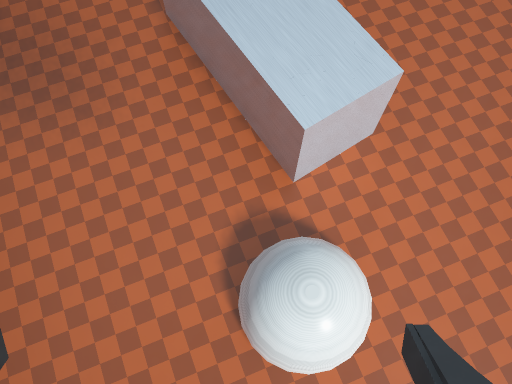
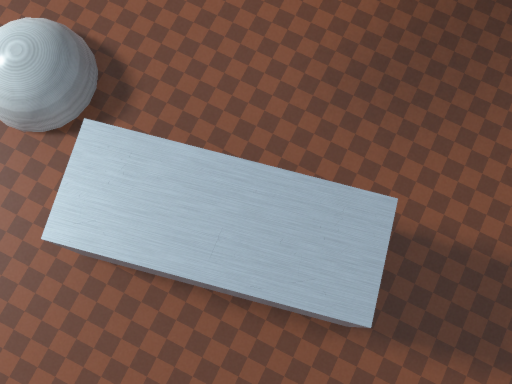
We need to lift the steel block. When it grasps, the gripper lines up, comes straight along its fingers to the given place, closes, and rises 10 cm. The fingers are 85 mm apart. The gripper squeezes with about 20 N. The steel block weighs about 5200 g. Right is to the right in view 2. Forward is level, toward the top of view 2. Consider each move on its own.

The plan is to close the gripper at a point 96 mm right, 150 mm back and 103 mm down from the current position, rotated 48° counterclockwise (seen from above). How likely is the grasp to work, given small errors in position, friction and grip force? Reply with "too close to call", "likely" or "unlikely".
unlikely

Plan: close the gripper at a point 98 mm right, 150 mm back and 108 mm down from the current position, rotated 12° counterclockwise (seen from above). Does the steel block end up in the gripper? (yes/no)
no
